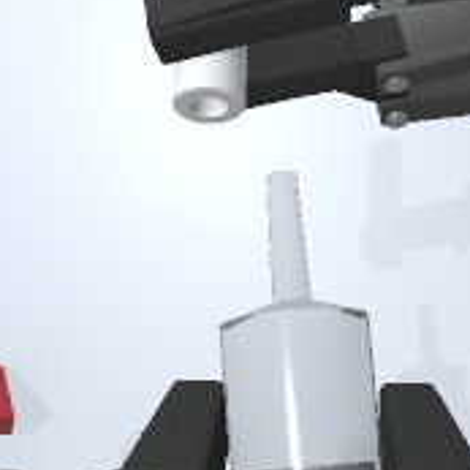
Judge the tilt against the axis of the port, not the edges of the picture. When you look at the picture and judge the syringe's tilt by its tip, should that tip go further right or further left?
The tip should go further right.

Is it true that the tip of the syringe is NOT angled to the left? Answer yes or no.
no

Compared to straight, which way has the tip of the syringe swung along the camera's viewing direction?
Toward the camera

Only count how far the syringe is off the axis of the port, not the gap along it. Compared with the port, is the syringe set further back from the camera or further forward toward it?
Further forward

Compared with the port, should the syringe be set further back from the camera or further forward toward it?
Further back

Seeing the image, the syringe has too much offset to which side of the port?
The right
